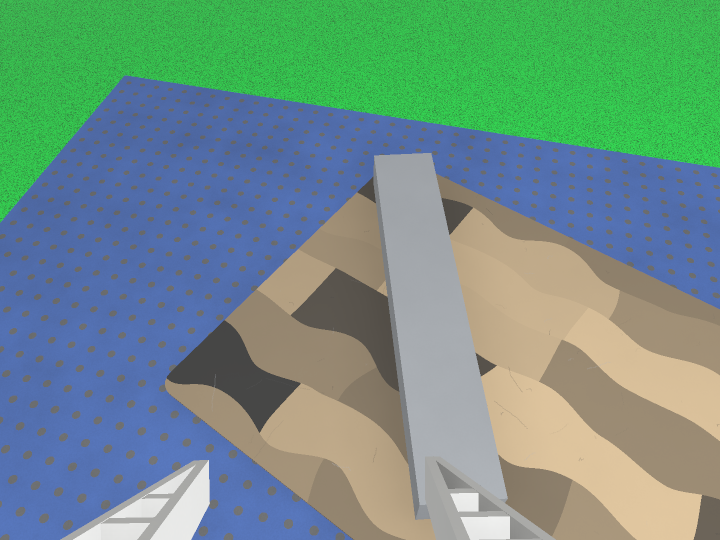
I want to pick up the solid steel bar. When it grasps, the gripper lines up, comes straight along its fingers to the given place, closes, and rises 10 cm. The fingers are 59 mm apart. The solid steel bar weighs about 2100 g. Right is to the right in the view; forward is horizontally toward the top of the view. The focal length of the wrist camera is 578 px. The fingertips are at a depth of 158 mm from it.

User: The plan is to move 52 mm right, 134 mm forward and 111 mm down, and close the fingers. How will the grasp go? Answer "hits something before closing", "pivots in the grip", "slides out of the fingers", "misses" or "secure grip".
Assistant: misses

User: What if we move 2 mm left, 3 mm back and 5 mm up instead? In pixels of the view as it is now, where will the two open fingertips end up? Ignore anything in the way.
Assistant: (194, 488) and (418, 484)

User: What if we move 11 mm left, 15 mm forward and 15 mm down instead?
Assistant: (190, 447) and (381, 444)

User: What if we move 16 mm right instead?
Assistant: (266, 481) and (482, 478)

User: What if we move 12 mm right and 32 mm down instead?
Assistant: (269, 514) and (454, 511)
